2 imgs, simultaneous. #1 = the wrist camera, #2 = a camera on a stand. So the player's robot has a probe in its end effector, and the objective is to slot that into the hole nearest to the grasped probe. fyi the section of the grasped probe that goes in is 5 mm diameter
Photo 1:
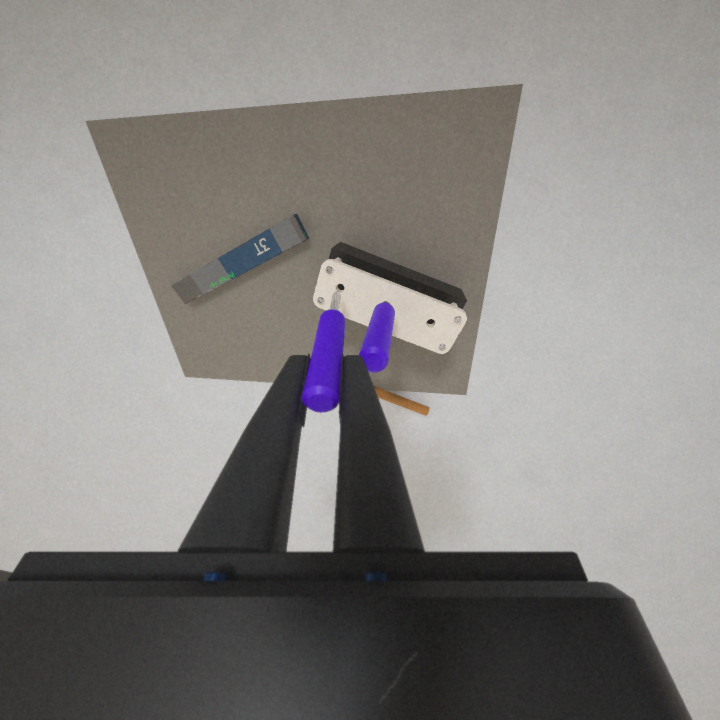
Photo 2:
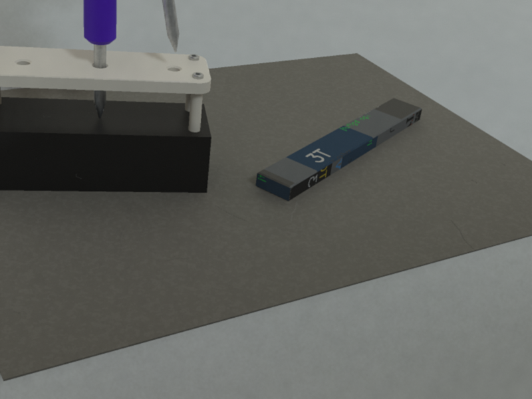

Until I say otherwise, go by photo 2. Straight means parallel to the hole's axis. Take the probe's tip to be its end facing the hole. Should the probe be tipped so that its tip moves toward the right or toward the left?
Its tip should move toward the left.
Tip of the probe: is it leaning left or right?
Right.
